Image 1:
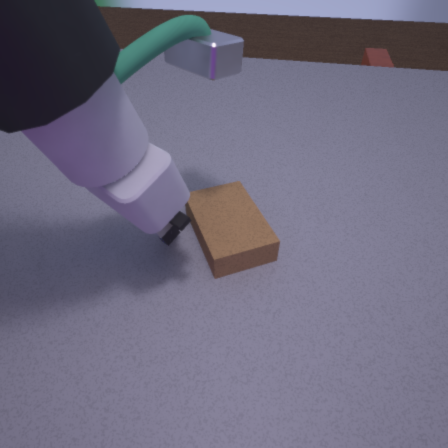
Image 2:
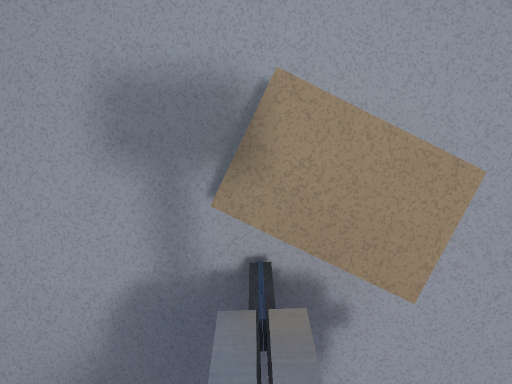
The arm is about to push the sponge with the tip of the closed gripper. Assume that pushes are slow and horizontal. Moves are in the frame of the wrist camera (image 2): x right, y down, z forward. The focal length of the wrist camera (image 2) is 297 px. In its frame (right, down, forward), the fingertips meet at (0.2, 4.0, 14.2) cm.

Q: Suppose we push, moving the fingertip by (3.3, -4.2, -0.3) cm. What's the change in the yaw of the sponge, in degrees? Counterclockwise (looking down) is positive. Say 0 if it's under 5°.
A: 0
